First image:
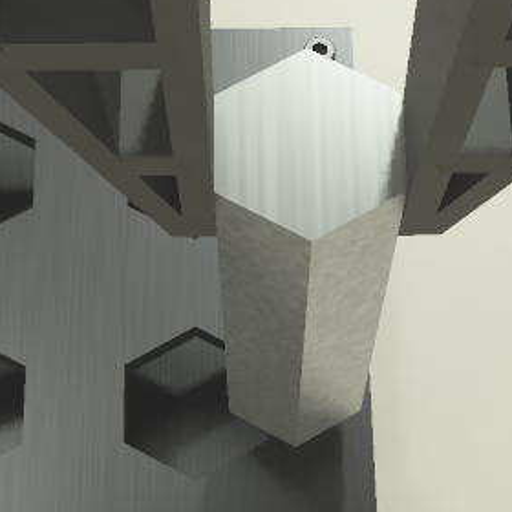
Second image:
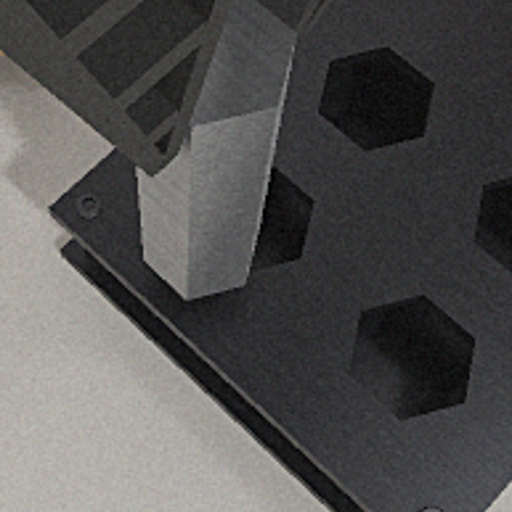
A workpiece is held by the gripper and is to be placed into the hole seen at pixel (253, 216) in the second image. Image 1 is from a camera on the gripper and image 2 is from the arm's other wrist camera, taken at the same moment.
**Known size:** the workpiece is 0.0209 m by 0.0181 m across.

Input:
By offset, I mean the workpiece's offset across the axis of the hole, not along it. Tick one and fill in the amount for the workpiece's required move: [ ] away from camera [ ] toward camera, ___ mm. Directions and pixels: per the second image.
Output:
Away from camera, 11 mm
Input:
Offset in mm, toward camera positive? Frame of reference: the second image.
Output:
11 mm
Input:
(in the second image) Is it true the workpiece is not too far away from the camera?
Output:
Yes
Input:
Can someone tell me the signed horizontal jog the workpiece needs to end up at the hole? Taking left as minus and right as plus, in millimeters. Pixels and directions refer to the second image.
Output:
+8 mm
